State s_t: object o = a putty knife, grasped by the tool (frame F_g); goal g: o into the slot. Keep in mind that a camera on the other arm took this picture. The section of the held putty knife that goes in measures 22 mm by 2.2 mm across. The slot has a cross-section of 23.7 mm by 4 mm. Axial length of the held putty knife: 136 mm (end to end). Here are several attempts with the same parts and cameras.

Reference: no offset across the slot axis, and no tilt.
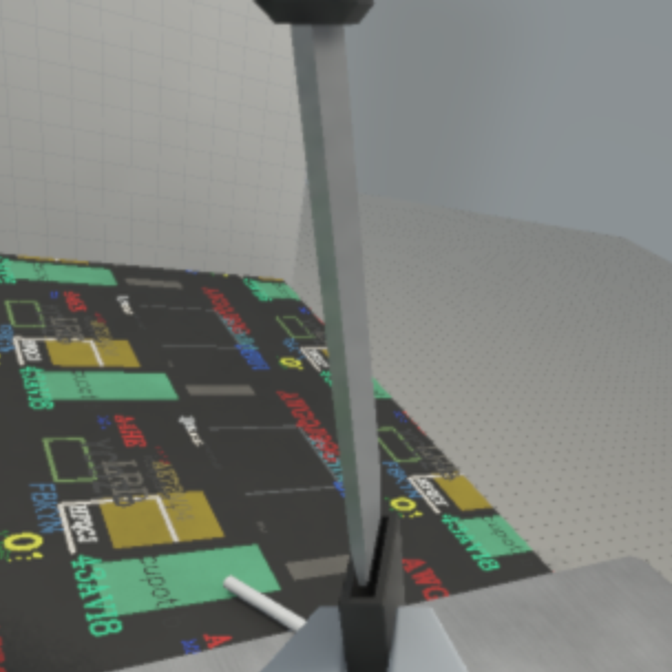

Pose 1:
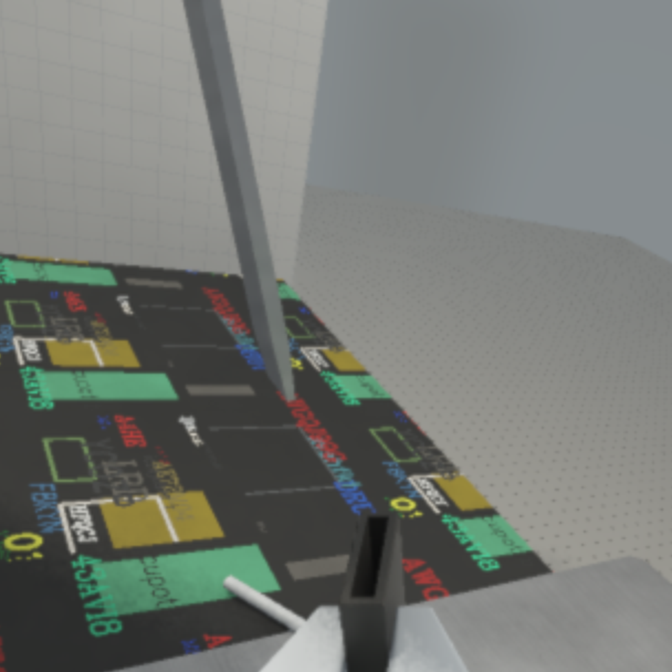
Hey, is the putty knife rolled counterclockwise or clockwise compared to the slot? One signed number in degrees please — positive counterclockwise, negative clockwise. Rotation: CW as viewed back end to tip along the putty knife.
23
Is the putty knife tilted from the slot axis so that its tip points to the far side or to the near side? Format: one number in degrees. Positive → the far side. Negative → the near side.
-10
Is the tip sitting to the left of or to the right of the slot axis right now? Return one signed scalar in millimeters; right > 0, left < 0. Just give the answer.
-11.2
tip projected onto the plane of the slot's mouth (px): (301, 522)

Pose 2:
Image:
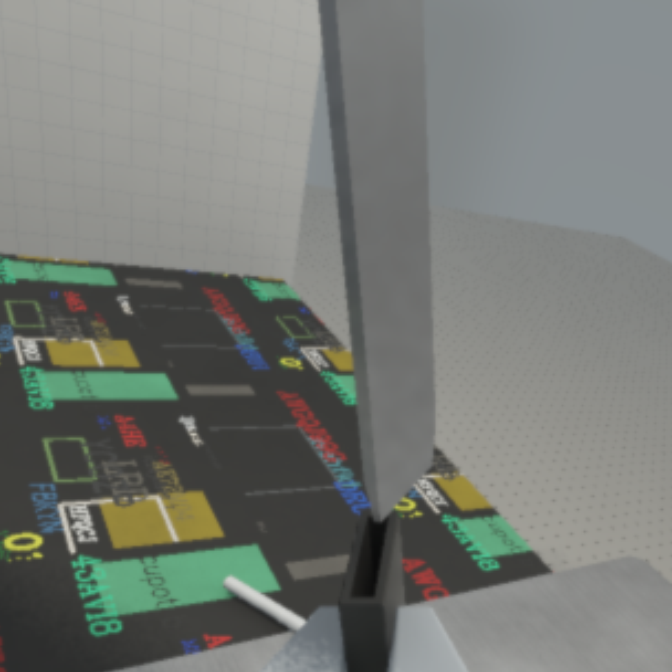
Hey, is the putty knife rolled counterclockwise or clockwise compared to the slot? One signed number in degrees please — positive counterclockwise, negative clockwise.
-22
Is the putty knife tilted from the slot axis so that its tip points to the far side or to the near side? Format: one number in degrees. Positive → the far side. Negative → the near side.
0
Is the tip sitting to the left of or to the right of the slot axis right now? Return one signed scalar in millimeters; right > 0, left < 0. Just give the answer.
6.6
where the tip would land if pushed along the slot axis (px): (407, 533)

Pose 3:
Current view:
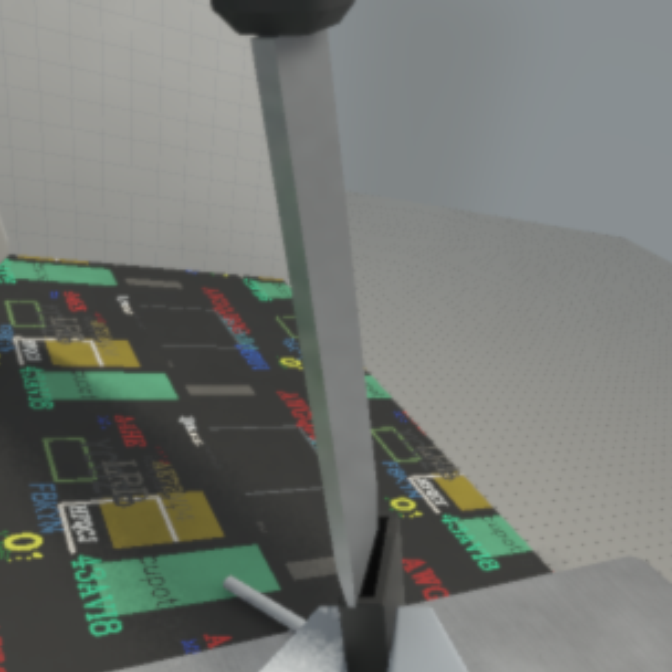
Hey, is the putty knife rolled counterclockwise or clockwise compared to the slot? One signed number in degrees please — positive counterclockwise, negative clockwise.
-4
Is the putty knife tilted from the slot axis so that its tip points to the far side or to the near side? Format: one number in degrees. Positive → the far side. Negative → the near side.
3
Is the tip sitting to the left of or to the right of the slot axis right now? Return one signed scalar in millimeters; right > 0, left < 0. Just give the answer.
-1.4
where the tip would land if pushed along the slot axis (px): (363, 568)

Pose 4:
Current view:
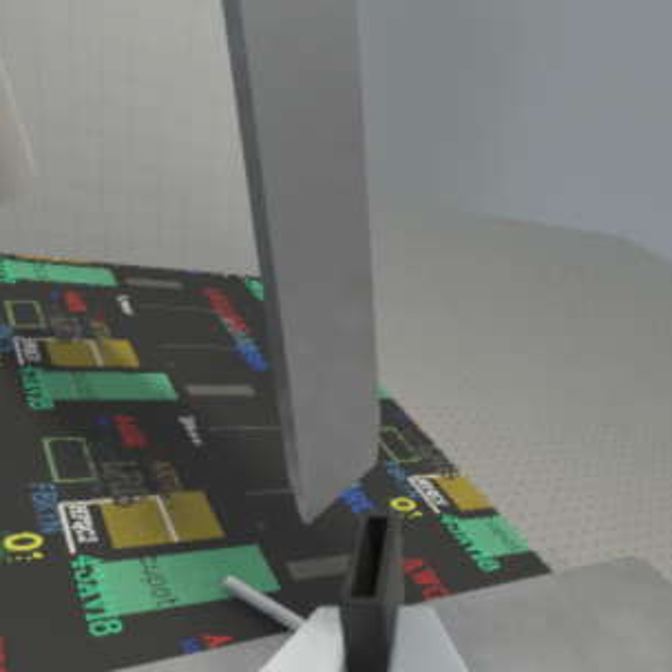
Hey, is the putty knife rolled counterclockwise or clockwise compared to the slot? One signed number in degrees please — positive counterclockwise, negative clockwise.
-23
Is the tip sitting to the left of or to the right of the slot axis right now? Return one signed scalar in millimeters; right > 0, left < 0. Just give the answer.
-3.6
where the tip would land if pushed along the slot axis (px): (350, 565)

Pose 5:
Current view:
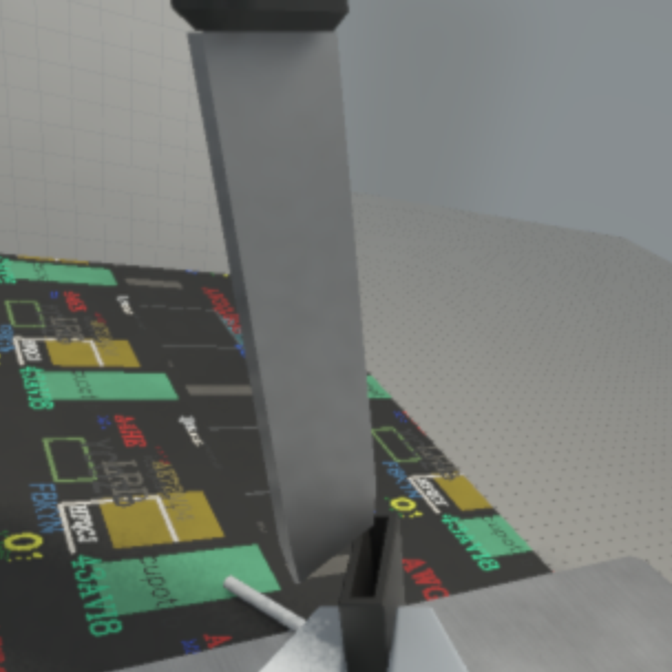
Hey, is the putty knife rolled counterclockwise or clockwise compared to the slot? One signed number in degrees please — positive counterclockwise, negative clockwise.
-30
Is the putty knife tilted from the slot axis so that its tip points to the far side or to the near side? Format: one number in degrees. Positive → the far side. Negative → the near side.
0
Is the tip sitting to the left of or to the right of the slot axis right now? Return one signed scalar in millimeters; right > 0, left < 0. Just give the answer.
-5.8
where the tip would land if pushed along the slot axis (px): (335, 552)
